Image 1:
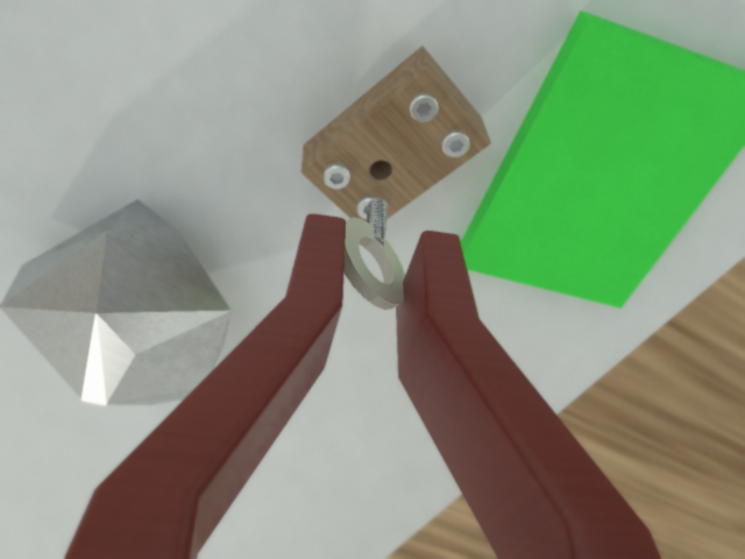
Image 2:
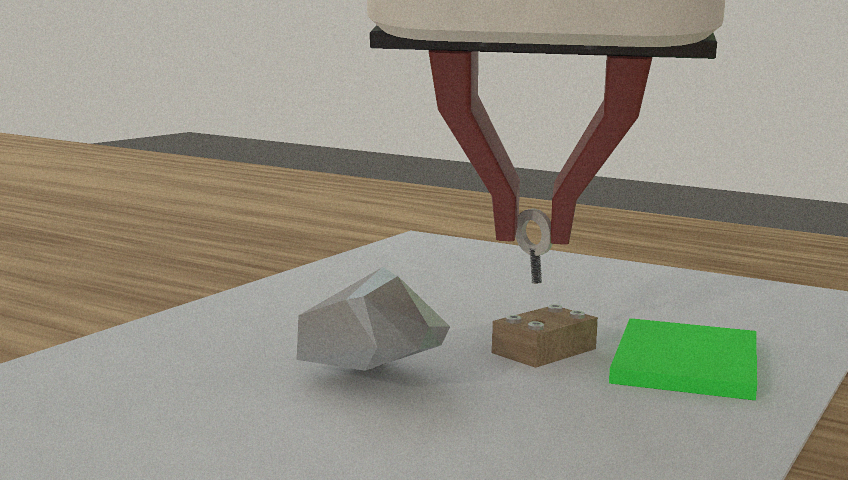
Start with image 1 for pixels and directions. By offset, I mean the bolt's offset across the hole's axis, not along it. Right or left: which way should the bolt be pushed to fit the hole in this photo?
It should be pushed to the right.

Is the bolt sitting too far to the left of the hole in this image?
Yes

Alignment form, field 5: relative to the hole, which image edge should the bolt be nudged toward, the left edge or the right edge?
Right edge

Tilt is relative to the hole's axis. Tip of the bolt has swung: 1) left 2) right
2

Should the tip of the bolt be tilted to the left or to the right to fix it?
The tip should be tilted to the left.

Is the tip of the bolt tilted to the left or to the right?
The tip is tilted to the right.

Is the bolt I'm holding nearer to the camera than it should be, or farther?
It's nearer than it should be.

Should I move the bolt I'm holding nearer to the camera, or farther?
I should move it farther.

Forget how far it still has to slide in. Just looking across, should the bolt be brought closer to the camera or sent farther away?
farther away
